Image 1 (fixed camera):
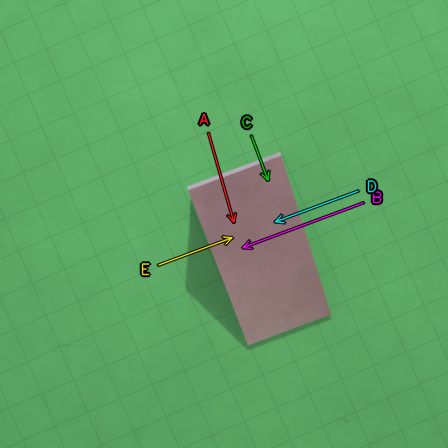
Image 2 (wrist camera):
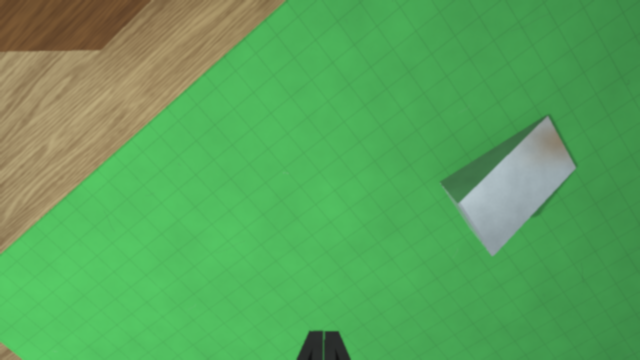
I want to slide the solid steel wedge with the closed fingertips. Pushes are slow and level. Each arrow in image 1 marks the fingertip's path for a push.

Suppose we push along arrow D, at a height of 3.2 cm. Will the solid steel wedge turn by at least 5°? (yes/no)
no
